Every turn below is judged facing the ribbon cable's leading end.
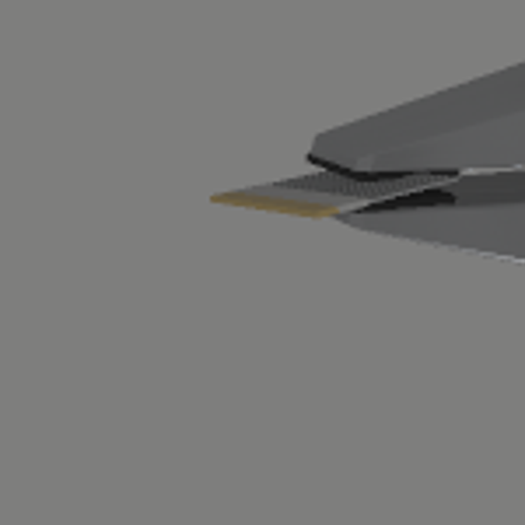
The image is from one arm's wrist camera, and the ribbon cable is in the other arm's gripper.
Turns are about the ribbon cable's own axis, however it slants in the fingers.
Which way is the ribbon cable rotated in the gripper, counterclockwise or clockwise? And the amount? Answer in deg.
counterclockwise, 11°

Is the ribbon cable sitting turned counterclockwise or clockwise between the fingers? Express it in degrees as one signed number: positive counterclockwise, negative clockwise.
11
